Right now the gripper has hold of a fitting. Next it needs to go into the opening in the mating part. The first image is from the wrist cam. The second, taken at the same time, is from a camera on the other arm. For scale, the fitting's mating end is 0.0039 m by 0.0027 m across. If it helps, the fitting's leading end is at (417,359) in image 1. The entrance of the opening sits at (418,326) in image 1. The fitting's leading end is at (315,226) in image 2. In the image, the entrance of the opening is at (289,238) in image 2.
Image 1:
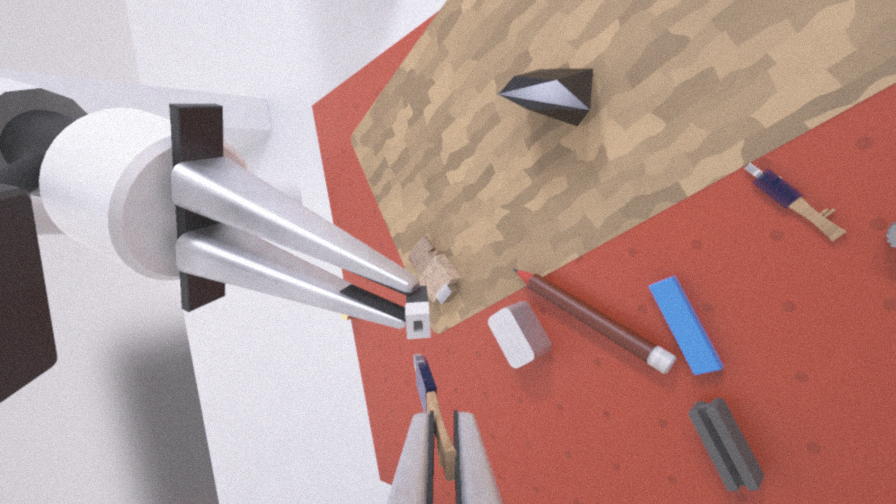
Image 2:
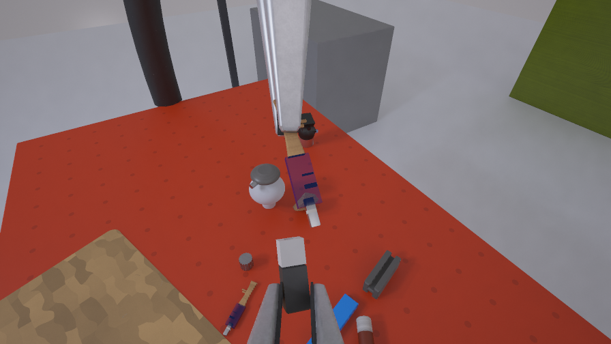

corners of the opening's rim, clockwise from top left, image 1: (413,320), (422,320), (423,331), (413,332)
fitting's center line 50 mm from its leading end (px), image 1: (445,448)
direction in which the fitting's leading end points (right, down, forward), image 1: [-0.20, -0.17, 0.97]
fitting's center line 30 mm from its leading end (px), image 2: (296,155)
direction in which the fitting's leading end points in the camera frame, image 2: [0.26, 0.94, -0.21]
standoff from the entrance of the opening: 3.4 mm
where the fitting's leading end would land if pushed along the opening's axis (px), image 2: (316,235)
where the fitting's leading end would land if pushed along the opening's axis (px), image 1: (417,353)
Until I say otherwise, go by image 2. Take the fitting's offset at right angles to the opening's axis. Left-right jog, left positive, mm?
10.7 mm
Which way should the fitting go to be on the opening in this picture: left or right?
left
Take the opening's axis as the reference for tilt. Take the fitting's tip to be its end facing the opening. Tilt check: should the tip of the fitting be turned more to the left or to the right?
left
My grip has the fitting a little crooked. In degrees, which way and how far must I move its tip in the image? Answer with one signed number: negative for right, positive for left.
8.4°
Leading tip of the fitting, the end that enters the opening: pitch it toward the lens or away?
Away
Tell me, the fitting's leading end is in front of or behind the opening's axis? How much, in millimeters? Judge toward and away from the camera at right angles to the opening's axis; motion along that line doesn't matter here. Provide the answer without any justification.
behind, 1.5 mm
